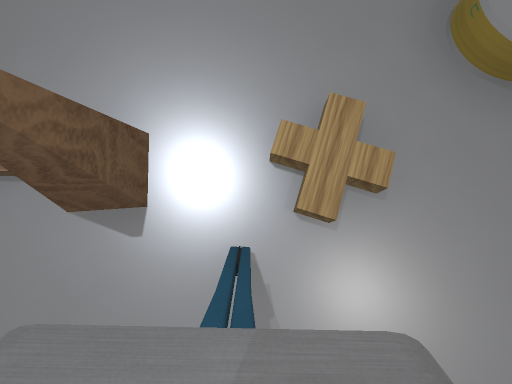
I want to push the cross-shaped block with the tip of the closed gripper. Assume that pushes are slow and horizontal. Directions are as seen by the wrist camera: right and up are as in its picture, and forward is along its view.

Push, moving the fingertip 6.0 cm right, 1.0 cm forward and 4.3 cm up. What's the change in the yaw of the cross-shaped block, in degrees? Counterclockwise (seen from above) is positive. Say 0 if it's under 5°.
21
